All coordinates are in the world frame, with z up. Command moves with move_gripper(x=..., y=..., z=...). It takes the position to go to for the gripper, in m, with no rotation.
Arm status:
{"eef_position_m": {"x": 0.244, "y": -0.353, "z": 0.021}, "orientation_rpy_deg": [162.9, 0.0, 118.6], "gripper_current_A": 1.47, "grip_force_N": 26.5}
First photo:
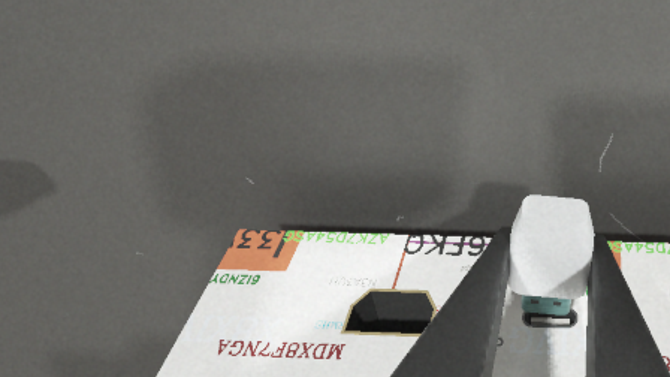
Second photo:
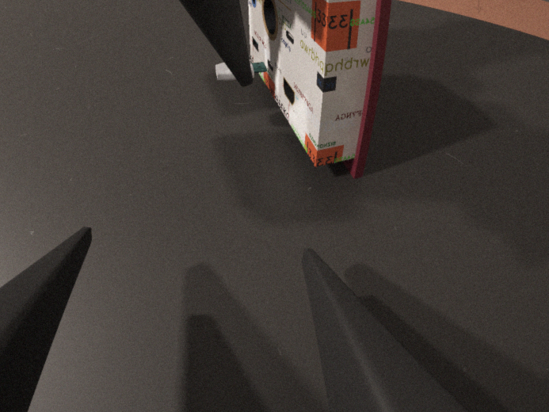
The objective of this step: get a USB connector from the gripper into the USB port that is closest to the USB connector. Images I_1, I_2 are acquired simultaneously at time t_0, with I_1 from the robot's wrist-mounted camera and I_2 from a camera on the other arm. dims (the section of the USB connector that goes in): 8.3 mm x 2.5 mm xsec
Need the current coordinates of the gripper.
{"x": 0.244, "y": -0.353, "z": 0.021}

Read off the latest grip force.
26.5 N
